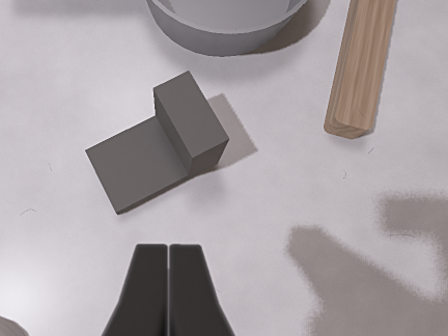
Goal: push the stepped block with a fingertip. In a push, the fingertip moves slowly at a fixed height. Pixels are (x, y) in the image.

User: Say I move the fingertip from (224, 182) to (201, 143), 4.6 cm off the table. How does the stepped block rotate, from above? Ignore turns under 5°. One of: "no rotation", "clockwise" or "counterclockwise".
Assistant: counterclockwise
